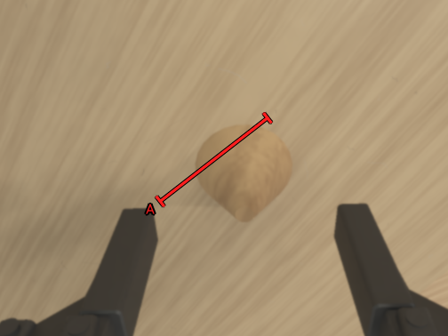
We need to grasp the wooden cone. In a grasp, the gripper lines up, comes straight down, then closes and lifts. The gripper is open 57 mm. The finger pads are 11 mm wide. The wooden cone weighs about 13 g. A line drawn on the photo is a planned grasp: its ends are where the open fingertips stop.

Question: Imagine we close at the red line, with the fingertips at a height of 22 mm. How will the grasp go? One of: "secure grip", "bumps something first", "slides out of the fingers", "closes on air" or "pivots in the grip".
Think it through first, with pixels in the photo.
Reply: Open fingertips: [160, 201] and [267, 118]
Way in: clear.
Between the pads: nothing. They close 5 mm to the side of it.
Answer: closes on air
